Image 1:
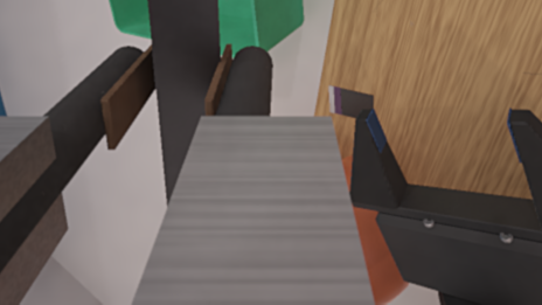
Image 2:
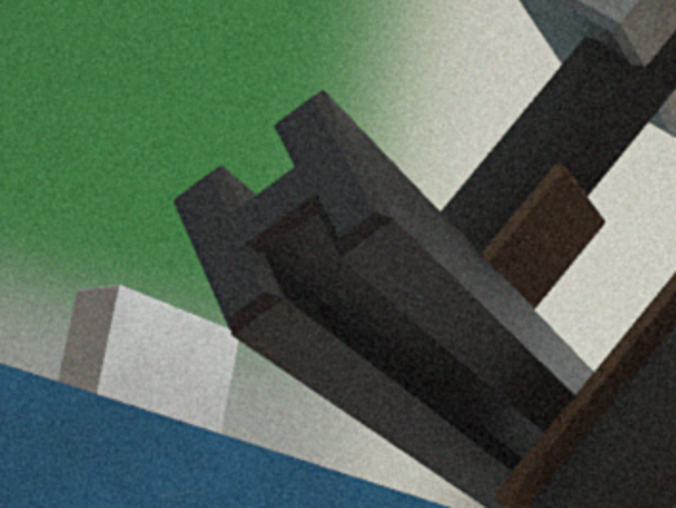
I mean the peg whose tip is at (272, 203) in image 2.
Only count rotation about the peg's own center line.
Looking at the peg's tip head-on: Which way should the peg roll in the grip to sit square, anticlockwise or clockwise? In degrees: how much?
Anticlockwise, 19°
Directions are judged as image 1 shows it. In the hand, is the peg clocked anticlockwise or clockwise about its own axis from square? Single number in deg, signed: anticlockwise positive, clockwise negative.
19
